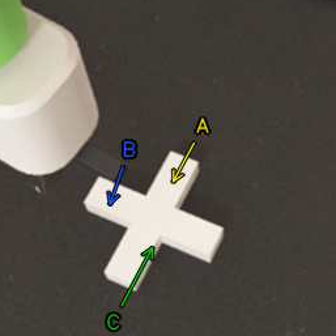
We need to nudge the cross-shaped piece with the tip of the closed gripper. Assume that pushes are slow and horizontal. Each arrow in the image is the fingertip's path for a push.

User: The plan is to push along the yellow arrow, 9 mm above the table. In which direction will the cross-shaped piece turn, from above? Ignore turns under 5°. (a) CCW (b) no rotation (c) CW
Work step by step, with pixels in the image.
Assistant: The push goes from [194, 142] to [173, 181].
In the image, it goes mostly down.
The center of mass is at [153, 219].
The push's line passes through the center of mass.
Pushing down, through the center of mass, slides it with almost no turn.
Answer: b
